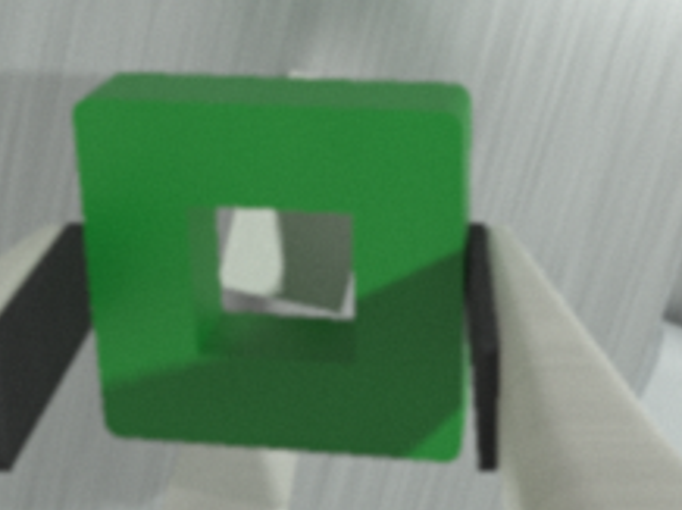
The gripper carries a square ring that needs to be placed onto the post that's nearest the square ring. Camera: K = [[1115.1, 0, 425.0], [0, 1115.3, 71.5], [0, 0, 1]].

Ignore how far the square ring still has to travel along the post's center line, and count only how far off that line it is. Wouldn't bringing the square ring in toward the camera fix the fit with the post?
No

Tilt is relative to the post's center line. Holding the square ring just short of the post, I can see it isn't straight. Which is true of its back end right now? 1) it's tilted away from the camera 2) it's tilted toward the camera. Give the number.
1

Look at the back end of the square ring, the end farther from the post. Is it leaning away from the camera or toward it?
Away

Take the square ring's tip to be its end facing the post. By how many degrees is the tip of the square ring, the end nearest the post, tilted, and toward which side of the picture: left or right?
7° to the right

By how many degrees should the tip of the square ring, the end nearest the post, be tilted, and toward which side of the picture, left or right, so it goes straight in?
7° to the left

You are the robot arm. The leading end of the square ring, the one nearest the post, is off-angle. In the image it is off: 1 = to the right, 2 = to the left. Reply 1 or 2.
1

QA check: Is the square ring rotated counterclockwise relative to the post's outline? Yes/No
Yes

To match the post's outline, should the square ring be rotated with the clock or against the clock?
with
